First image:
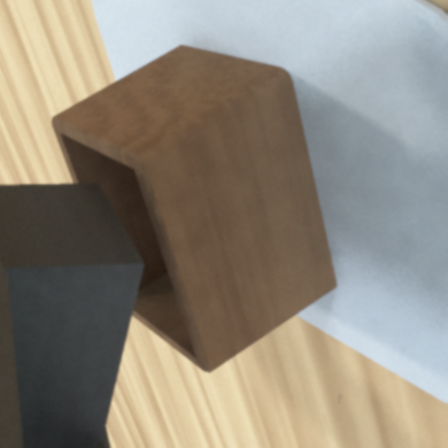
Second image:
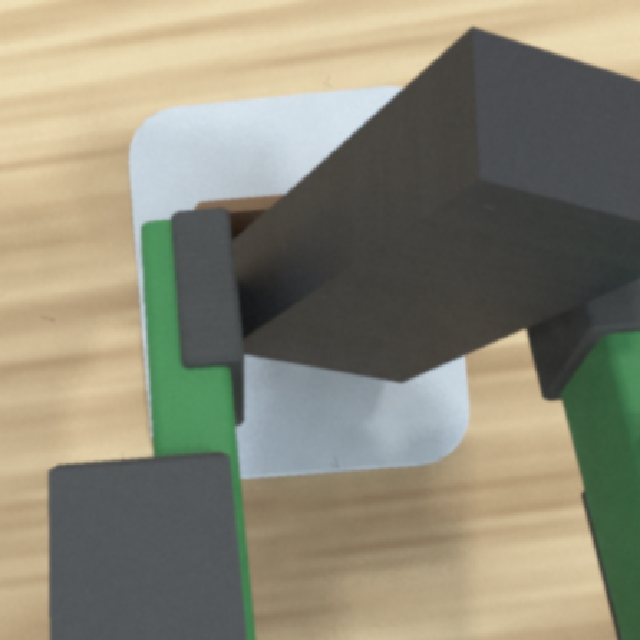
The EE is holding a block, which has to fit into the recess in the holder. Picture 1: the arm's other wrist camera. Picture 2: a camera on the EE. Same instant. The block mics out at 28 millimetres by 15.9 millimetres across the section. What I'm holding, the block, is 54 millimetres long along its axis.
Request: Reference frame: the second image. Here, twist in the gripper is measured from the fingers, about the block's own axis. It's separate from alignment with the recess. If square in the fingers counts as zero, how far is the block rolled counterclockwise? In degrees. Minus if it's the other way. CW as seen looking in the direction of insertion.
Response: -7.6
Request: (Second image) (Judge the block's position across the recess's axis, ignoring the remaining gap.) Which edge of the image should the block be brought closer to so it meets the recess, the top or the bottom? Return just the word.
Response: top
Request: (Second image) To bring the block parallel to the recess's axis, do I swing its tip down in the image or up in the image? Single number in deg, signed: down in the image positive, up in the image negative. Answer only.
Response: -14.6
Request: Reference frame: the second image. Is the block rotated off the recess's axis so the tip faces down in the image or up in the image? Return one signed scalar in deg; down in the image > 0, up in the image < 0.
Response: 14.6
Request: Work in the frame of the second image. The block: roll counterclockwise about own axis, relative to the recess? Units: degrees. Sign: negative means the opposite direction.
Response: -10.7
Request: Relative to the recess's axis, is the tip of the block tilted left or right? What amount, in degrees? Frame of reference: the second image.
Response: 23.7 degrees left
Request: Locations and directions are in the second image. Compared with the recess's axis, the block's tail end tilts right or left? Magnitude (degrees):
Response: 23.7 degrees right
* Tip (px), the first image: (99, 317)
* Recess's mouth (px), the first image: (127, 244)
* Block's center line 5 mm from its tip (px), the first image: (59, 318)
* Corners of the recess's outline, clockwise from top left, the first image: (59, 132), (134, 168), (196, 358), (121, 301)
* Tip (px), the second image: (316, 314)
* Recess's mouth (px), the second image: (308, 262)
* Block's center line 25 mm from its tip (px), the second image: (420, 249)
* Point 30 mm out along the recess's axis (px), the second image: (333, 233)
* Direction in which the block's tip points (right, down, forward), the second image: [-0.35, 0.29, 0.89]
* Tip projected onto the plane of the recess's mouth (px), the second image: (309, 319)
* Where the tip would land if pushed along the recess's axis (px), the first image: (167, 273)
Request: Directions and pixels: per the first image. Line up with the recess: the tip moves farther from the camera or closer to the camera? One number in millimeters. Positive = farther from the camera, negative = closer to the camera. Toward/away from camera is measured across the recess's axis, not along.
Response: 6.4
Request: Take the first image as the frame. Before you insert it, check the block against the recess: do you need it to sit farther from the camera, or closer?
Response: Farther
